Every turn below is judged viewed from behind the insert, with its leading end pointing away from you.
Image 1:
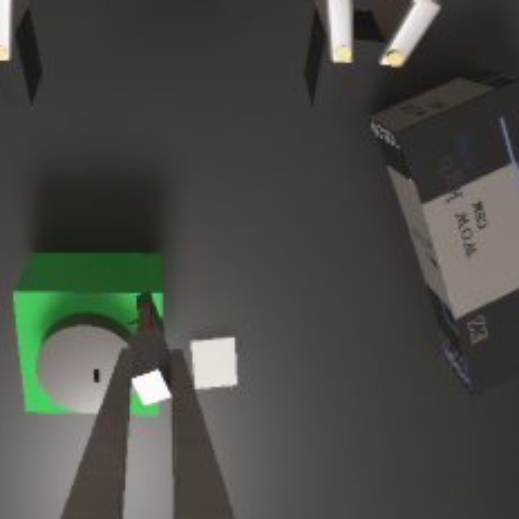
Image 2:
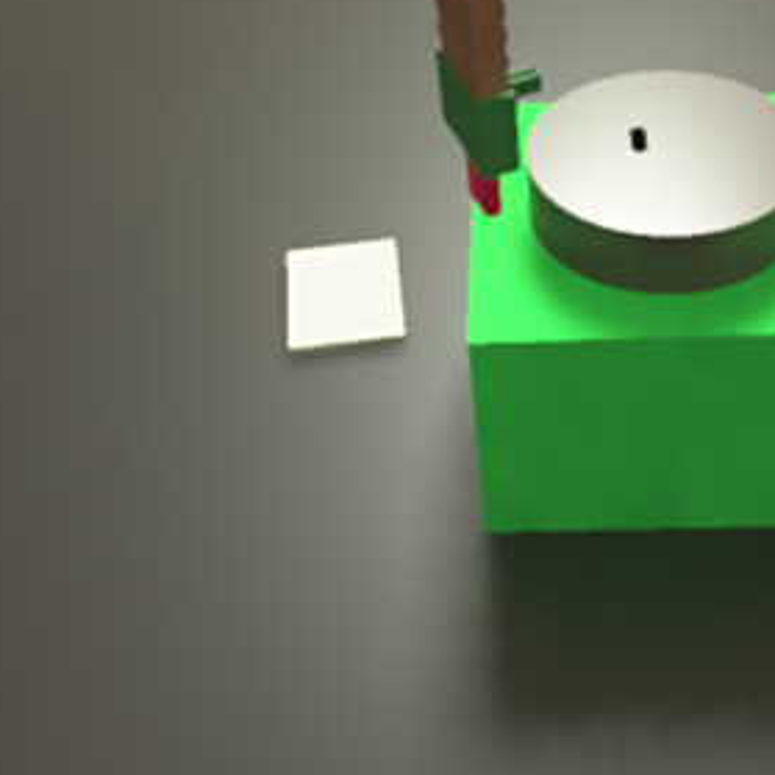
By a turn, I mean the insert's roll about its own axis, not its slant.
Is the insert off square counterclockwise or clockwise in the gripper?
Counterclockwise
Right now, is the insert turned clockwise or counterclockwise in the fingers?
Counterclockwise
